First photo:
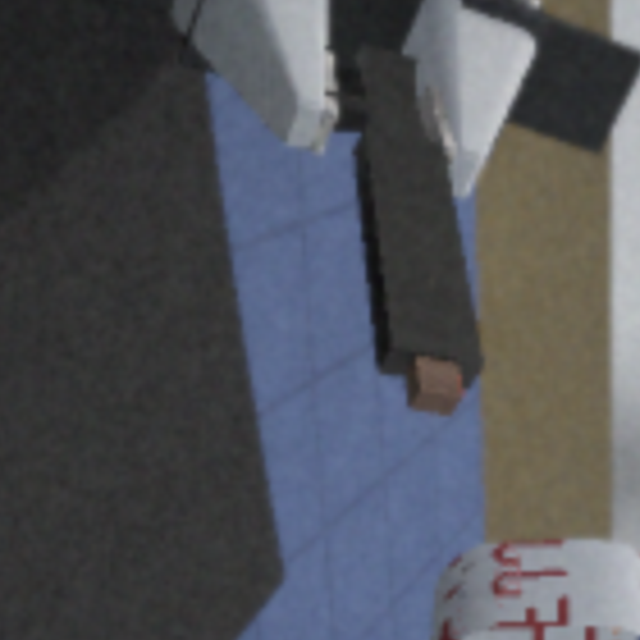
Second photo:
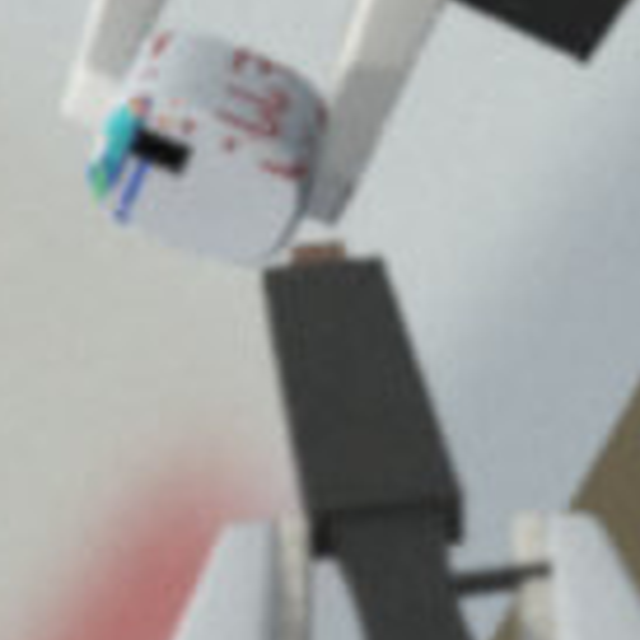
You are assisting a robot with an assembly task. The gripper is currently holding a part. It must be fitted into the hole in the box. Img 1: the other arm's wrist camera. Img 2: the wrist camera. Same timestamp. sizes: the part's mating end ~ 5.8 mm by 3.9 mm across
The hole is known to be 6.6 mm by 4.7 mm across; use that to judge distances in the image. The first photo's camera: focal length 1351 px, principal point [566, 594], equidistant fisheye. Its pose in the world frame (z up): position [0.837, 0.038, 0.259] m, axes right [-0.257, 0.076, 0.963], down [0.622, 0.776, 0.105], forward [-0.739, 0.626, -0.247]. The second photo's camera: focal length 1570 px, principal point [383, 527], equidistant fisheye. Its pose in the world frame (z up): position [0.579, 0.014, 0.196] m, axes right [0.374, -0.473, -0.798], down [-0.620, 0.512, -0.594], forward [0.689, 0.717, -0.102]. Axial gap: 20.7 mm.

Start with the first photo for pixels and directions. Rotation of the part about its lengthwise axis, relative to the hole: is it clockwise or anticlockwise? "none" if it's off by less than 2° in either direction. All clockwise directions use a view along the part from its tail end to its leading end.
Anticlockwise
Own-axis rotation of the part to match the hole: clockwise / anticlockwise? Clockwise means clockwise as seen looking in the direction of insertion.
Clockwise
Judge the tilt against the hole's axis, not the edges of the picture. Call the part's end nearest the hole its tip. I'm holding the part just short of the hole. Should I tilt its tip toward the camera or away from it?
Toward the camera.
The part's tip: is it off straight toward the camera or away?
Away, by 20°.
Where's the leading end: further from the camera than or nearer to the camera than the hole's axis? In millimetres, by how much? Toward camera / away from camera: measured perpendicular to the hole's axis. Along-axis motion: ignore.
Nearer, 11.2 mm
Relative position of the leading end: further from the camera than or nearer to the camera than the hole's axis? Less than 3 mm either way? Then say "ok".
Nearer
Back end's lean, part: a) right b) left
b
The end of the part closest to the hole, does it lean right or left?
It leans right.
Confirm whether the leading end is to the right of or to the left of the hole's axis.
Left
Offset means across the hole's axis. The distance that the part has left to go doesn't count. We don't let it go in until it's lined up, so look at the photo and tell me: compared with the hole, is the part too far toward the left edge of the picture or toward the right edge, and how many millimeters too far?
Toward the left edge, 19.7 mm
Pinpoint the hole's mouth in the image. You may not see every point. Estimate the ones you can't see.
[600, 584]
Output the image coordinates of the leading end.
[436, 403]
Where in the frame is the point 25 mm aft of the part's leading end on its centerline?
[415, 261]
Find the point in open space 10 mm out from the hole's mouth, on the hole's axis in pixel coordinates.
[597, 532]
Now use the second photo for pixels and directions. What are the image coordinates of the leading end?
[316, 258]
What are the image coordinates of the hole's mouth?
[160, 151]
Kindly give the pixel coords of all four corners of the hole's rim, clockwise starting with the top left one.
[141, 126], [192, 148], [179, 175], [129, 154]
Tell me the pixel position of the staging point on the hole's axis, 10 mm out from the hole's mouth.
[139, 203]
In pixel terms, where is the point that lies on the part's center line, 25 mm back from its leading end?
[347, 375]
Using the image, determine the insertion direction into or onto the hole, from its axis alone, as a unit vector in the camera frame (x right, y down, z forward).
[0.14, -0.76, 0.63]
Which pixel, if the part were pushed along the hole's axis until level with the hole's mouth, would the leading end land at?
[346, 144]
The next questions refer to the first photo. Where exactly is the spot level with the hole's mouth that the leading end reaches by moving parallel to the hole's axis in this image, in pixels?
[425, 501]
